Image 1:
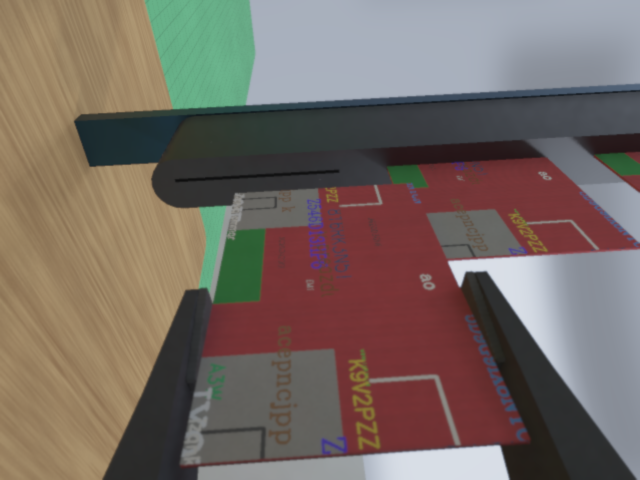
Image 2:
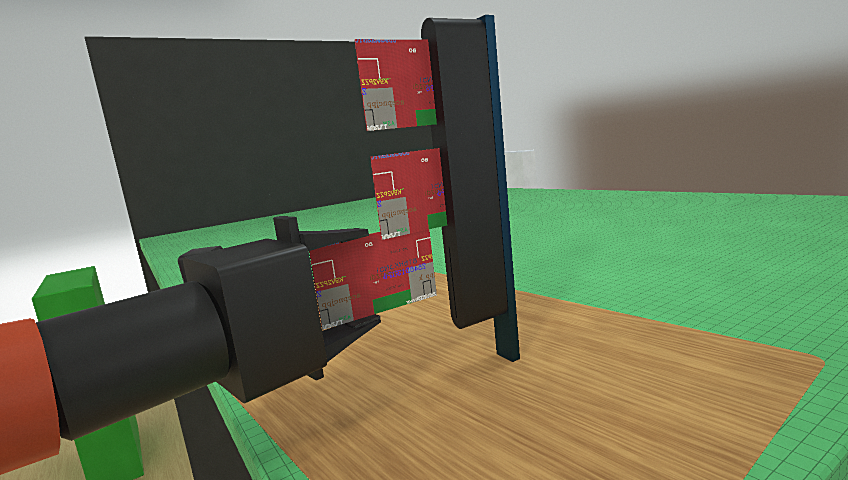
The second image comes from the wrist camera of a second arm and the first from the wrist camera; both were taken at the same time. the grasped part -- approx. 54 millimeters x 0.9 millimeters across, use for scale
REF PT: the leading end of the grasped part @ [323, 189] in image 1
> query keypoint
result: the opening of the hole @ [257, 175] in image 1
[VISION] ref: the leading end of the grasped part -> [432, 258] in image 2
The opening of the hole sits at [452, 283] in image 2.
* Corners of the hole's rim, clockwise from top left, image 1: [177, 178], [336, 169], [336, 173], [178, 182]
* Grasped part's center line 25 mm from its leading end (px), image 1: [329, 234]
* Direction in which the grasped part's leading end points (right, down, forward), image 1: [-0.05, -0.56, 0.82]
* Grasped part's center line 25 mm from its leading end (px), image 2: [401, 266]
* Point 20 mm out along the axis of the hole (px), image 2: [429, 289]
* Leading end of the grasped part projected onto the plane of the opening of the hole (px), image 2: [449, 254]
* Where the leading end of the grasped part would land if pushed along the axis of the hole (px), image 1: [321, 169]
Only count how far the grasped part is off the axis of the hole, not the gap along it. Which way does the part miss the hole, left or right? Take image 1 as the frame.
right
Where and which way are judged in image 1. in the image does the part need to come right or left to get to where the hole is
left
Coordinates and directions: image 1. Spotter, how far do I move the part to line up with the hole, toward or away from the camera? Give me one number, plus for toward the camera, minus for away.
-2.8 mm
